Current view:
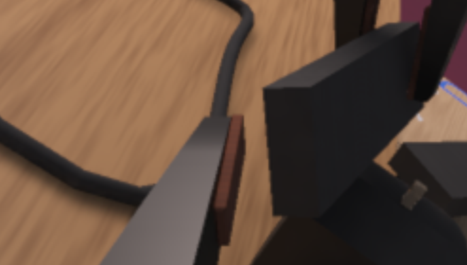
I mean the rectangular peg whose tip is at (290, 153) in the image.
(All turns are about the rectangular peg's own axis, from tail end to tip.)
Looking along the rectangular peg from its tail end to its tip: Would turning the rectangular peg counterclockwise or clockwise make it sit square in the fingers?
counterclockwise
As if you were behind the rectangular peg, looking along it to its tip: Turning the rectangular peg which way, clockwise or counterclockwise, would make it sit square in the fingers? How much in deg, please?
14.6° counterclockwise
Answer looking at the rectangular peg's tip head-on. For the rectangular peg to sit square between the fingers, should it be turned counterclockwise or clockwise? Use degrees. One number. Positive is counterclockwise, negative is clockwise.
-14.6
